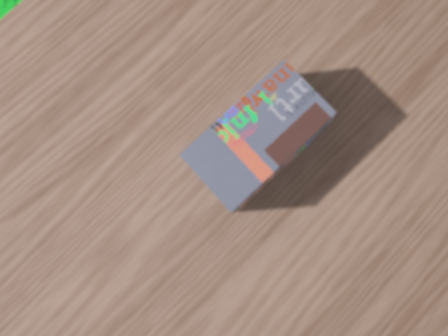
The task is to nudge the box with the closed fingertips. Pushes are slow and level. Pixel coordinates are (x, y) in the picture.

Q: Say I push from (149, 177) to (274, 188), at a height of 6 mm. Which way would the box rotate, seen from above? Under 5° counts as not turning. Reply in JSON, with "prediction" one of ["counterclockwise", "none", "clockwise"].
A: {"prediction": "counterclockwise"}

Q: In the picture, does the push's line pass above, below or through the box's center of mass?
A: Below it

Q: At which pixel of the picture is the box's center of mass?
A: (260, 137)

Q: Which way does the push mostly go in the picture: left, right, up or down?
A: right
